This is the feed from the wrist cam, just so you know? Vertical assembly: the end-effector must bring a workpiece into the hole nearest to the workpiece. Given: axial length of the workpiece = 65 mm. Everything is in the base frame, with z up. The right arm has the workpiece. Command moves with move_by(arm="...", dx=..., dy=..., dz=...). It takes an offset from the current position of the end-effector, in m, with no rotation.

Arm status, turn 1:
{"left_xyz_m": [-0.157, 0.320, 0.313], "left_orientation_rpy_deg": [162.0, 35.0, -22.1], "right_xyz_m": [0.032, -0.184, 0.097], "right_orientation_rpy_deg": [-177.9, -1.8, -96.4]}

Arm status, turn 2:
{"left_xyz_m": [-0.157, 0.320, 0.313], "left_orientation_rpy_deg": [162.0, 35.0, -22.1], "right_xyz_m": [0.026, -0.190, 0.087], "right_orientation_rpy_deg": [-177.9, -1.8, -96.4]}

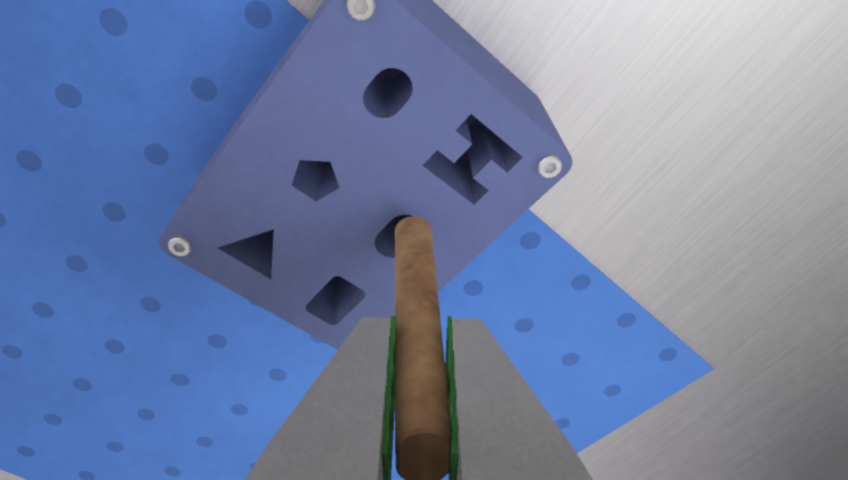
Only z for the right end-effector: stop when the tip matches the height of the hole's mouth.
move_by(arm="right", dx=0.000, dy=0.000, dz=-0.008)
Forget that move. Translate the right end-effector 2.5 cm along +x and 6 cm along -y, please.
move_by(arm="right", dx=0.025, dy=-0.060, dz=0.000)
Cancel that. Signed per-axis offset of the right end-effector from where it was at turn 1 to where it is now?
[-0.006, -0.006, -0.010]
